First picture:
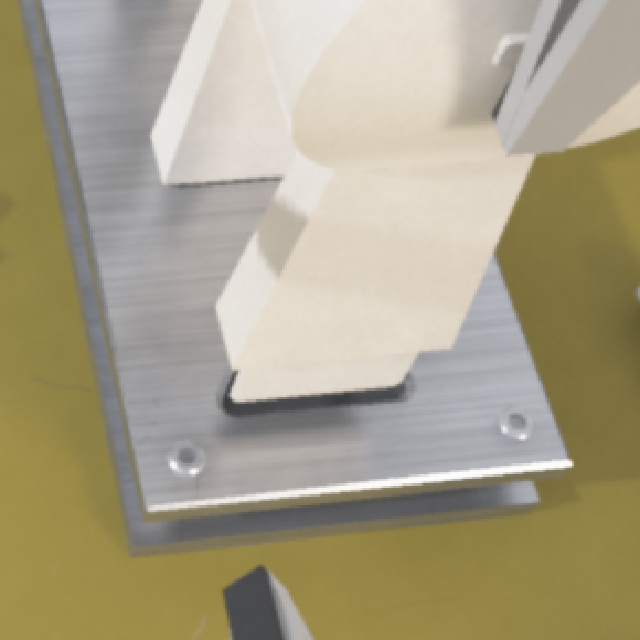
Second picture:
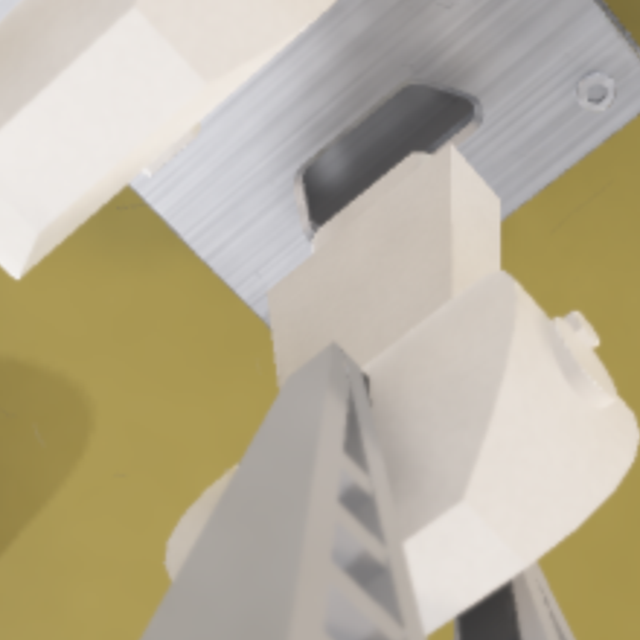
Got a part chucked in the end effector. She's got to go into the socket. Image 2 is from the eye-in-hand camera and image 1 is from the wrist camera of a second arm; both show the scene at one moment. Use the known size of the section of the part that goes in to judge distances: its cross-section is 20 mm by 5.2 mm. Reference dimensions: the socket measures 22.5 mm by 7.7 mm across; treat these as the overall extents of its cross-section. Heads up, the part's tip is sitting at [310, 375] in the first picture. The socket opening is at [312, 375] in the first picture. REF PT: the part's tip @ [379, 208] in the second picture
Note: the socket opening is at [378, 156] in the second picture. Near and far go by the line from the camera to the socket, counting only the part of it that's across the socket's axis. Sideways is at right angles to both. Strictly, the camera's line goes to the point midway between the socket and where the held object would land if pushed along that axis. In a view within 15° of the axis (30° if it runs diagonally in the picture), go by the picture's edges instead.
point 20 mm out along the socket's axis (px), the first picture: [358, 281]
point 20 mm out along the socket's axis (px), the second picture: [382, 228]
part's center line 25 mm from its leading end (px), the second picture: [385, 309]
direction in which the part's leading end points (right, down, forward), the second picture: [0.01, -0.52, 0.86]
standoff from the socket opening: 5.5 mm
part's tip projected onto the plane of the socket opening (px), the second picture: [378, 189]
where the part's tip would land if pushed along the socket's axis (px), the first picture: [298, 398]
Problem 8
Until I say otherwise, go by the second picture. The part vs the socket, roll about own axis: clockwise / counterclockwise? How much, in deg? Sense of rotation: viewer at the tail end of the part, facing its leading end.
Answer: 0°
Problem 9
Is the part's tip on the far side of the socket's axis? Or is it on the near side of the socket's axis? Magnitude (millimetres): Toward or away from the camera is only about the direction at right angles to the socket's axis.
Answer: far side, 3.7 mm
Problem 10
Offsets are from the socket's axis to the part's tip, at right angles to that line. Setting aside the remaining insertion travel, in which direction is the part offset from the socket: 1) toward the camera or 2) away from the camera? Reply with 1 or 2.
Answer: 2
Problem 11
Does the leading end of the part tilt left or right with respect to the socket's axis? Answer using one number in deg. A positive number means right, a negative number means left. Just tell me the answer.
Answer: 0
